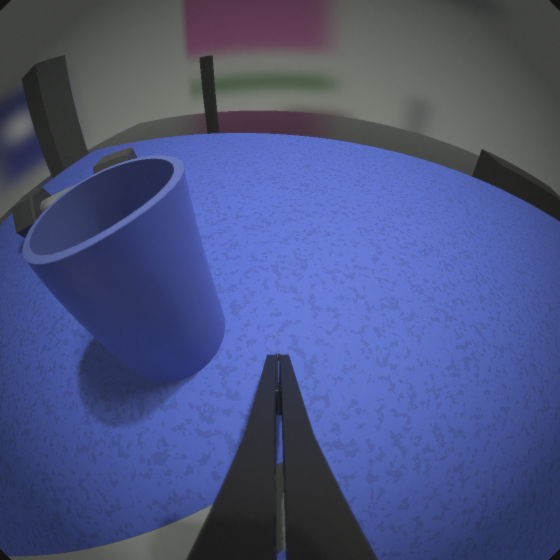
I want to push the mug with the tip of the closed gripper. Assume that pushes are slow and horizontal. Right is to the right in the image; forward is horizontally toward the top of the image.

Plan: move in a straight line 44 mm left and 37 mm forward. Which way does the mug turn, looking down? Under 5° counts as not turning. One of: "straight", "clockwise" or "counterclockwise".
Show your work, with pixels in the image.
The push goes from (278, 364) to (198, 299).
In the image, it goes mostly left.
The center of mass is at (144, 276). Projected to the push's height, it's at (162, 306).
The push's line passes above the center of mass.
Pushing left, above the center of mass, turns it counterclockwise.
Answer: counterclockwise

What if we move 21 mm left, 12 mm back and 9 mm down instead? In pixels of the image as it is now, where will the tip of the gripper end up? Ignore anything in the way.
(234, 393)

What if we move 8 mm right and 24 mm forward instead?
(294, 320)
